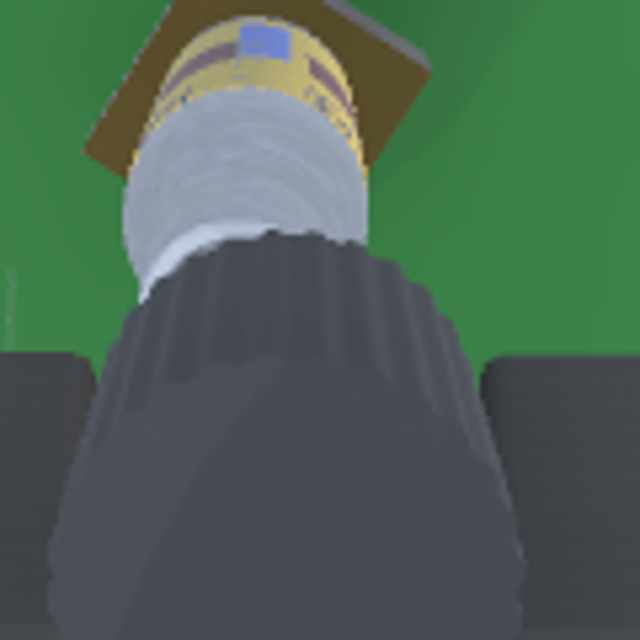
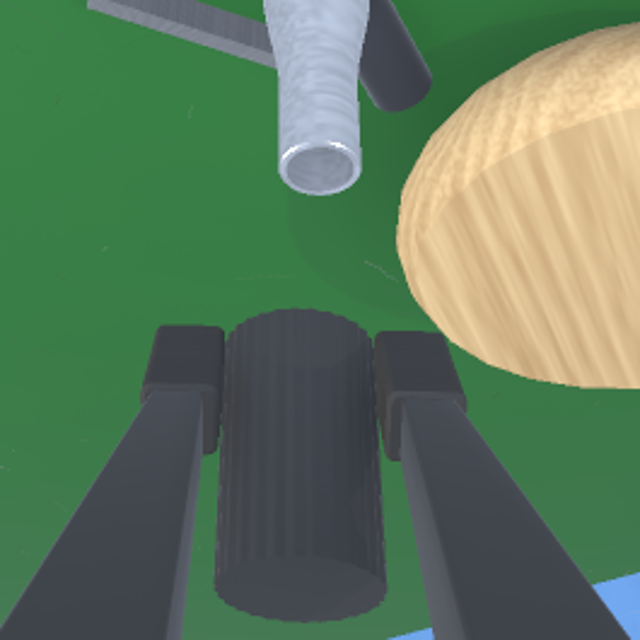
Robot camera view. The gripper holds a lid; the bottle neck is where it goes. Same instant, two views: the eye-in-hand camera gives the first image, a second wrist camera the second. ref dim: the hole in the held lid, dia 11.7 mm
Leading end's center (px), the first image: (286, 417)
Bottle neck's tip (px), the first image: (235, 318)
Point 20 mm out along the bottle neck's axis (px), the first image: (228, 394)
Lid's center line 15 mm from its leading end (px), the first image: (286, 498)
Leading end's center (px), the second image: (298, 349)
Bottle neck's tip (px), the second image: (319, 169)
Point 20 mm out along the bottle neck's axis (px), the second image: (322, 294)
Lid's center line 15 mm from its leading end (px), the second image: (299, 467)
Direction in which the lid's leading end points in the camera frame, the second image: [0.06, -0.74, 0.66]
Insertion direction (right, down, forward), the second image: [0.06, -0.74, 0.66]
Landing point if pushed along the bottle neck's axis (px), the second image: (298, 172)
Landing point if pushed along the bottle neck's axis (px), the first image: (287, 307)
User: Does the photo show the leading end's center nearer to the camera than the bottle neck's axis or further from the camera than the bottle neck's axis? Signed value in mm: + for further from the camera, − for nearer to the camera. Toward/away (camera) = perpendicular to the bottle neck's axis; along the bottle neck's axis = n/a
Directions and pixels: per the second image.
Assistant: 0
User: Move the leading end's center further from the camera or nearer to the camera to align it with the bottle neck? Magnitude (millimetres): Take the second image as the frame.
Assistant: 0 mm
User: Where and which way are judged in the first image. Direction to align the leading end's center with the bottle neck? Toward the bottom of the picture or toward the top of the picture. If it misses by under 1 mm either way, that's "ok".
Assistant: ok
